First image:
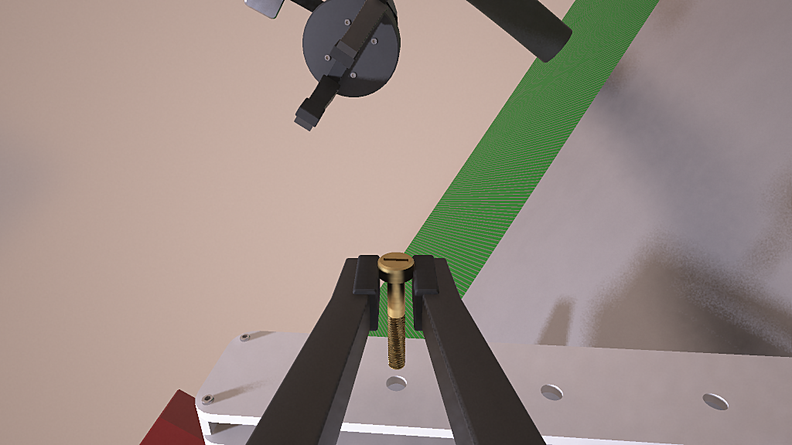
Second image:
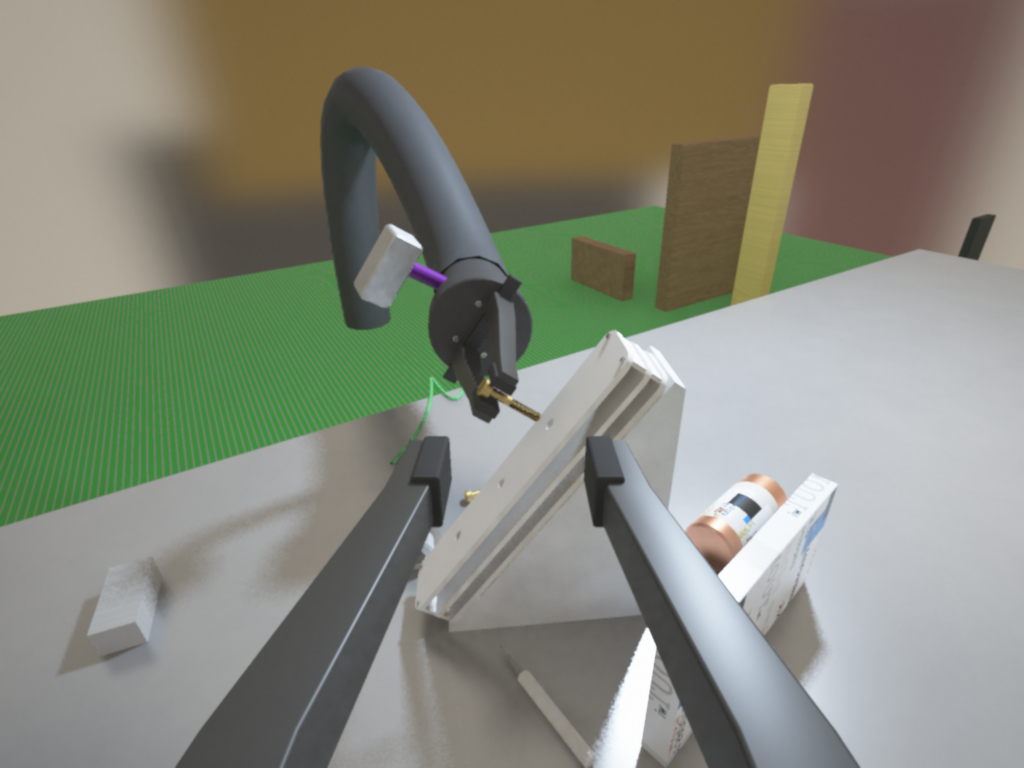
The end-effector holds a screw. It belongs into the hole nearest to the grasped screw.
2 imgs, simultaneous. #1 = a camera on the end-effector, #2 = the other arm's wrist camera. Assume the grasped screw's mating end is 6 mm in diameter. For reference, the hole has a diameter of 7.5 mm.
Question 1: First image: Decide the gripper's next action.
It's lined up and straight, so push it straight in.
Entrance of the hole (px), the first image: [396, 383]
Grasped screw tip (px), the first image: [396, 364]
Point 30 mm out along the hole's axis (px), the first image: [396, 314]
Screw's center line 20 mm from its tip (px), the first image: [396, 317]
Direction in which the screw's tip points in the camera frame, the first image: [0.01, 0.91, 0.41]
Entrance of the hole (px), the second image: [549, 424]
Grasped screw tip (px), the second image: [538, 418]
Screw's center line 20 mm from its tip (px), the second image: [512, 403]
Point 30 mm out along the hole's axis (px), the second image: [510, 402]
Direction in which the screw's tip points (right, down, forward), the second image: [0.82, 0.46, 0.34]
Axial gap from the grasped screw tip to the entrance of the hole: 9 mm
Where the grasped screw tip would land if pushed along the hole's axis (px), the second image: [549, 424]
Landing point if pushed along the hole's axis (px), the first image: [396, 383]
